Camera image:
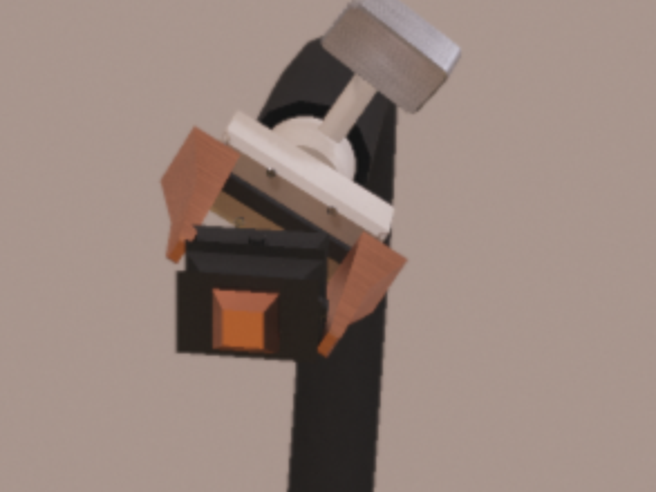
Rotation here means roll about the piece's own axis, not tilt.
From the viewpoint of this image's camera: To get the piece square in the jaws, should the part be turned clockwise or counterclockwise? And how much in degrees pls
Clockwise, 29.8°
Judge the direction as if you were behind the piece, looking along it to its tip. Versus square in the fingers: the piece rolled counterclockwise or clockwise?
Clockwise
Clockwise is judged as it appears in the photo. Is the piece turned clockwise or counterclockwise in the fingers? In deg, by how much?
Counterclockwise, 29.8°
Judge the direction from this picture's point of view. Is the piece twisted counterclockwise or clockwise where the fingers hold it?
Counterclockwise
